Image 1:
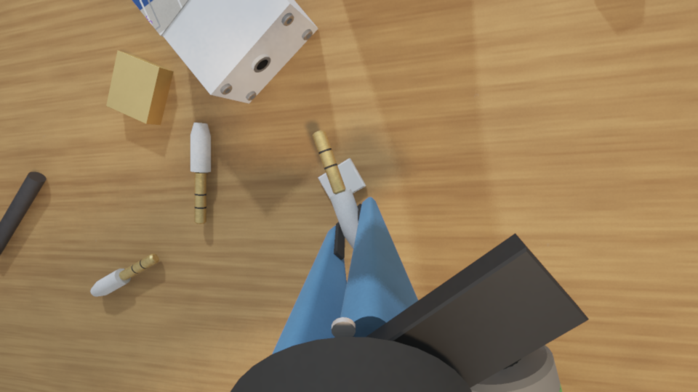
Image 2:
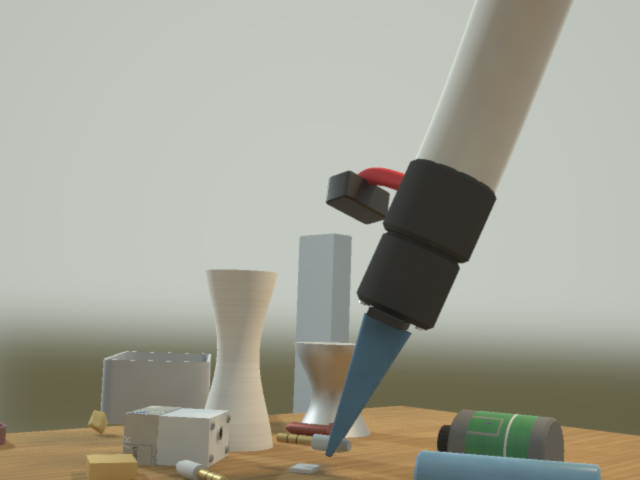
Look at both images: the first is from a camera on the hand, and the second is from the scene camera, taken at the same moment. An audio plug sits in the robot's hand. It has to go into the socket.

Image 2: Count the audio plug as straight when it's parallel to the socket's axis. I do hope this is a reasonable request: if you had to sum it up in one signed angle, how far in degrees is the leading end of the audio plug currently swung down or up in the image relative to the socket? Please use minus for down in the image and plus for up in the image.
+3°

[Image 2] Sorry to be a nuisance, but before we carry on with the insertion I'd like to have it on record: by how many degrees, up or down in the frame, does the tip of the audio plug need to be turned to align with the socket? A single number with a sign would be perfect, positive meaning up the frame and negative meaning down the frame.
-3°

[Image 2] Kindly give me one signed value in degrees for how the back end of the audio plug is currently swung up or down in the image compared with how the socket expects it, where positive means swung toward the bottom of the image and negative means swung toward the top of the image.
+3°

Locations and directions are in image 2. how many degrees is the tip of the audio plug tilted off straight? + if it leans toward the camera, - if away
-20°
